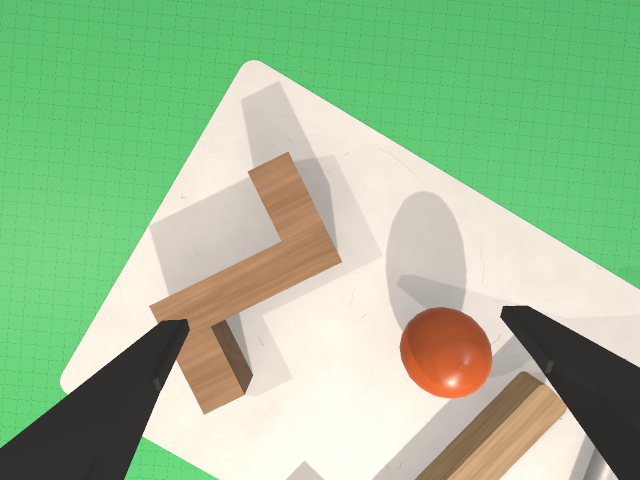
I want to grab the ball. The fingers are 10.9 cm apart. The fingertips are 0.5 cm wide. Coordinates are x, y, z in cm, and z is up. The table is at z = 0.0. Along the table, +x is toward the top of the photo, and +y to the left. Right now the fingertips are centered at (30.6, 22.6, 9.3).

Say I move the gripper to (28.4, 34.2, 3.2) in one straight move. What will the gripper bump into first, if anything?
Nothing
